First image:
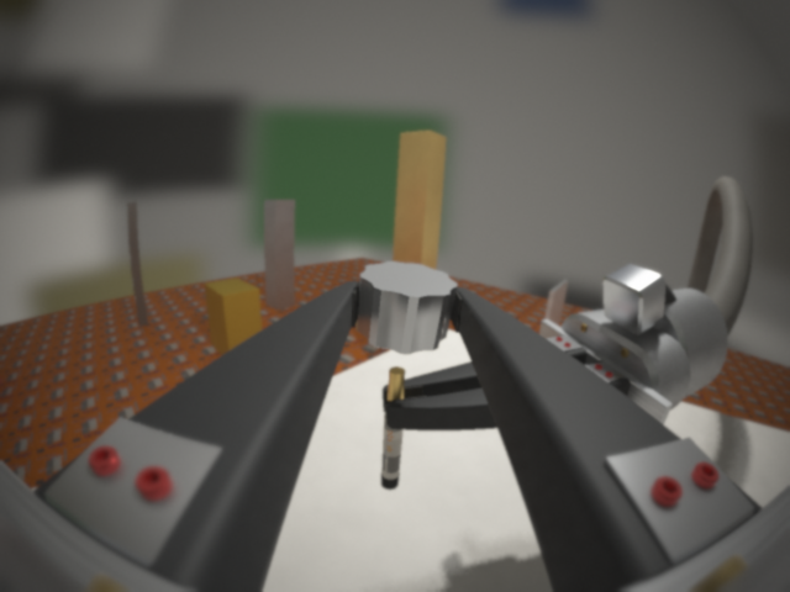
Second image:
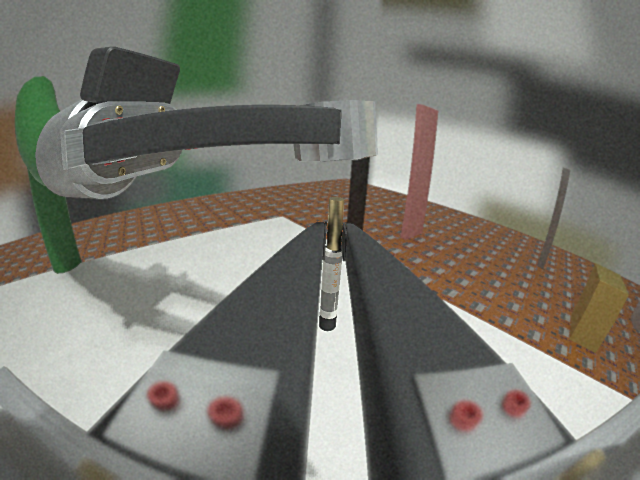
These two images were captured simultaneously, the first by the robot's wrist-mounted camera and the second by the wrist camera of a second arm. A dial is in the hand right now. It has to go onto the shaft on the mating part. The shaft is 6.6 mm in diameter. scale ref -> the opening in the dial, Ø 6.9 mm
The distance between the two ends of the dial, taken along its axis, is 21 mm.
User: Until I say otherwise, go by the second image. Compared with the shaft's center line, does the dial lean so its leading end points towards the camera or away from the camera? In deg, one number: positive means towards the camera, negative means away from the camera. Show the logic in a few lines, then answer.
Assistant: If it were straight, the dial would be seen about 86° from end-on
It's seen about 83° from end-on
Its back end leans 86 - 83 = 3° towards the camera, so its leading end points away from the camera
Answer: -3
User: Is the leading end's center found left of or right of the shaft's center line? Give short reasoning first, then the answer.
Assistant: Leading end at (336, 155), shaft at (336, 198)
Gap along the axis ≈ 18.6 mm
Pushed straight on, it lands at (333, 198)
Its miss has a component of 3.0 px left
Scale that way ≈ 2.34 px/mm
Offset = 3.0 / 2.34 = 1.3 mm
Answer: left
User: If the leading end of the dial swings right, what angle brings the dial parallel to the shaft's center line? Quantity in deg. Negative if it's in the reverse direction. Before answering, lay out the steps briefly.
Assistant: Leading end at (336, 155)
20 mm back along its center line: (332, 107)
If it were straight, that would be at (339, 107)
The difference has a component of 6.6 px left
At about 2.5 px/mm, that's 6.6 / 2.5 = 2.6 mm
Its back end leans asin(2.6 / 20) = 7° that way, so its leading end points right
Answer: -7
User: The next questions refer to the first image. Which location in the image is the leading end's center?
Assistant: (401, 329)
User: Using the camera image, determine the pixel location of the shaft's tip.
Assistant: (397, 370)
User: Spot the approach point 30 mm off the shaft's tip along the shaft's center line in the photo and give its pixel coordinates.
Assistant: (401, 299)
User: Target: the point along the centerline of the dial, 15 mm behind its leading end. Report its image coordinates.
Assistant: (406, 293)
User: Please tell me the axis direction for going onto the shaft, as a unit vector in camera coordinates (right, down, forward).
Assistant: [-0.05, 0.96, 0.28]
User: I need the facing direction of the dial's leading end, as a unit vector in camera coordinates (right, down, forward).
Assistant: [-0.12, 0.91, 0.40]
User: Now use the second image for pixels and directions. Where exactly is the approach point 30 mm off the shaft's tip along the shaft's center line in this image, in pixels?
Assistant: (341, 128)
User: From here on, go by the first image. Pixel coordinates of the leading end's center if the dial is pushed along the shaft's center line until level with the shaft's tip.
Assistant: (398, 371)
